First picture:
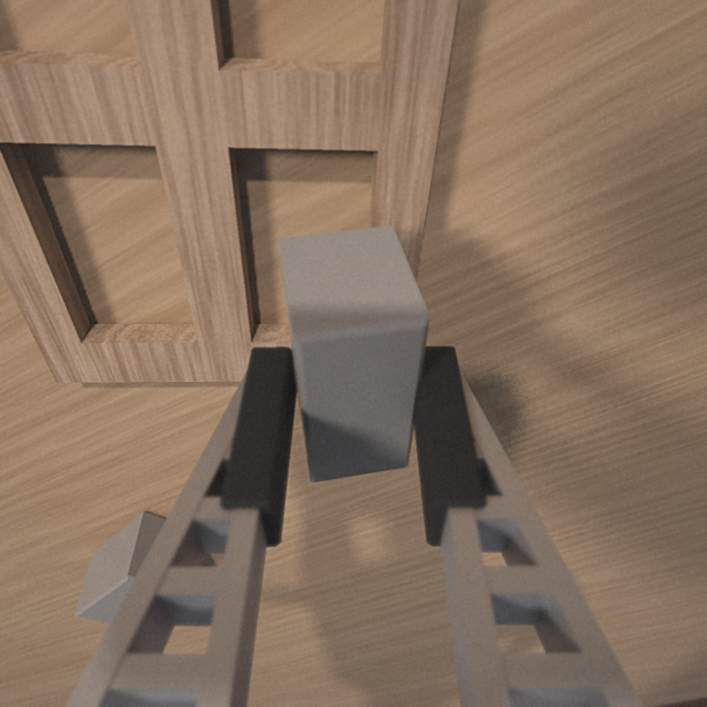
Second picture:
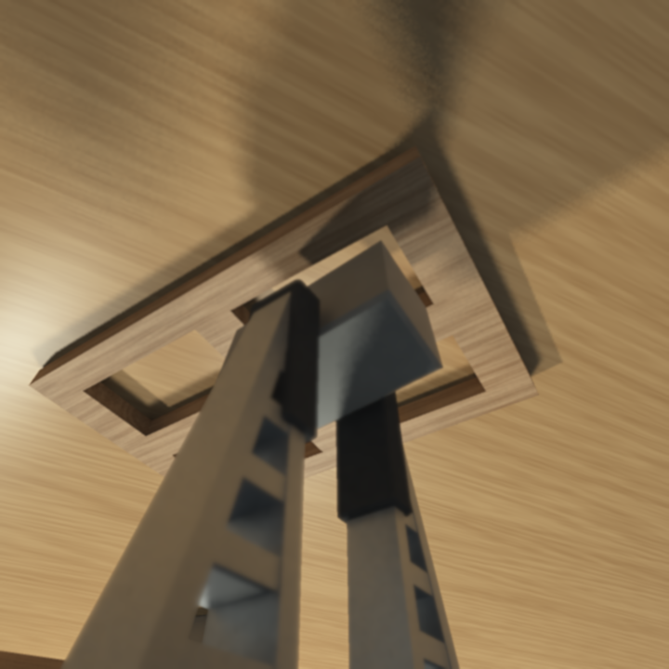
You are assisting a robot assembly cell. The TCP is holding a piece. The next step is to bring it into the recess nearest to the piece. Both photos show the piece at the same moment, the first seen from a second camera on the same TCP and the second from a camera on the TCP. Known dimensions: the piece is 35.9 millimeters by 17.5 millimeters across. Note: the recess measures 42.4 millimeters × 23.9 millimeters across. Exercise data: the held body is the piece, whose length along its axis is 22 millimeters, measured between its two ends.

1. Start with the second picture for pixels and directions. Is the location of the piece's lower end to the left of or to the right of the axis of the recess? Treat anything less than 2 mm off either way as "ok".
ok
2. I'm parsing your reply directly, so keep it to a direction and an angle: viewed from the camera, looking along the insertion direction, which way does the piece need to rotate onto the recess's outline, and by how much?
clockwise 2.9°
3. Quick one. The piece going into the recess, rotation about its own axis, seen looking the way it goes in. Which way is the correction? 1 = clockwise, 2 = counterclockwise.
1
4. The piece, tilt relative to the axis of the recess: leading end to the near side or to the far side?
Far side
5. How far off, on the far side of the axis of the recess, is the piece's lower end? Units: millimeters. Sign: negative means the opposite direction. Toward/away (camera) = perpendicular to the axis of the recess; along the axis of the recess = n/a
-7
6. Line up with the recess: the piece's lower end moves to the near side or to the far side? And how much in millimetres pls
Far side, 7 mm
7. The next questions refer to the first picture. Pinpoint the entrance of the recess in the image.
[305, 260]
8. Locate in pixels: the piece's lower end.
[337, 315]
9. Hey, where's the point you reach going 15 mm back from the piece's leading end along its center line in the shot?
[353, 379]
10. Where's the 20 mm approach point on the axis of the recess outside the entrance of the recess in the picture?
[304, 331]
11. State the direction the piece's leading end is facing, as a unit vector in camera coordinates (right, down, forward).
[-0.18, -0.72, 0.67]
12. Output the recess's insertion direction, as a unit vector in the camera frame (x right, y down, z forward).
[-0.05, -0.69, 0.72]
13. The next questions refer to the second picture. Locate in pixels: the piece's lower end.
[329, 317]
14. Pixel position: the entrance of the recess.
[331, 307]
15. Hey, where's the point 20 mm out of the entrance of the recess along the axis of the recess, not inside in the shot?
[330, 365]
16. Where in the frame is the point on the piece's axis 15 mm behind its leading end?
[326, 358]
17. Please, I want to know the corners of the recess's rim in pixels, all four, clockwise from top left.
[230, 310], [386, 225], [433, 304], [287, 371]
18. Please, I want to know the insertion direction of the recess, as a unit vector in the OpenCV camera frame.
[0.01, -0.64, 0.77]
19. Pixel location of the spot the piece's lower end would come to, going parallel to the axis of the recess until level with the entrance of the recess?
[329, 284]
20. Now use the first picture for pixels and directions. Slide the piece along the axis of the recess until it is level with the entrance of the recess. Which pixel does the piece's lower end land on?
[335, 274]
